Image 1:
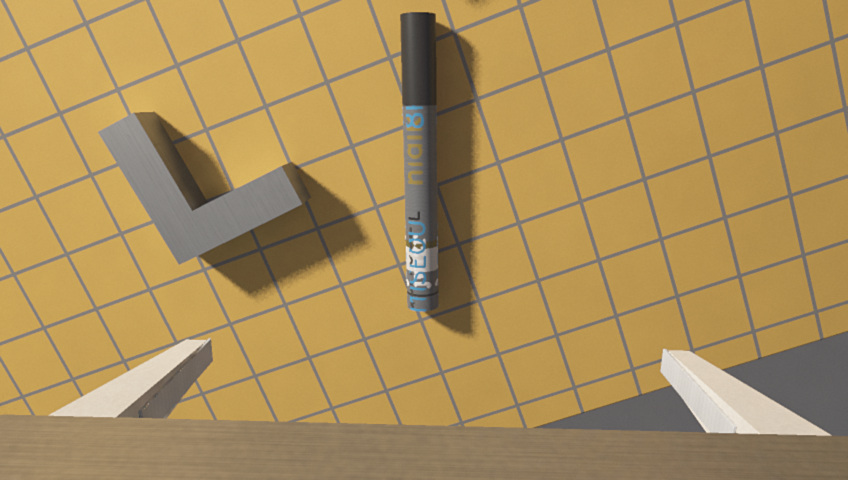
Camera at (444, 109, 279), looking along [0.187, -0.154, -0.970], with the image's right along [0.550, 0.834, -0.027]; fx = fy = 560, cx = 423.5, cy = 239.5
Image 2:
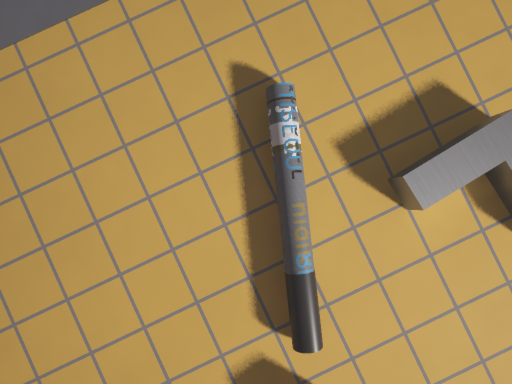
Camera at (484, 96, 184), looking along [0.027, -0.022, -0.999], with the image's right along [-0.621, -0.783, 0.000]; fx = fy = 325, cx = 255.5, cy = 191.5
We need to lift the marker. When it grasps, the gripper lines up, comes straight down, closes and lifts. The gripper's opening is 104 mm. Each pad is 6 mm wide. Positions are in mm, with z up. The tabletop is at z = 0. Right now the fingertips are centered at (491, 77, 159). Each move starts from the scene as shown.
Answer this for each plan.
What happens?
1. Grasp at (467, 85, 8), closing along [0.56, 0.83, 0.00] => It's held firmly, and lifts cleanly.
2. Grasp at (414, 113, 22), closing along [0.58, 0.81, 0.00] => The fingers miss it, and close on air.
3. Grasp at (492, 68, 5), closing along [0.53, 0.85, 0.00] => It's held firmly, and lifts cleanly.
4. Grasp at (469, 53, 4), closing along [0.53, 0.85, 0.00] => A finger hits the L-shaped solid steel piece on the way in.
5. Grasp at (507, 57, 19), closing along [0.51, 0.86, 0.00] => The fingers miss it, and close on air.
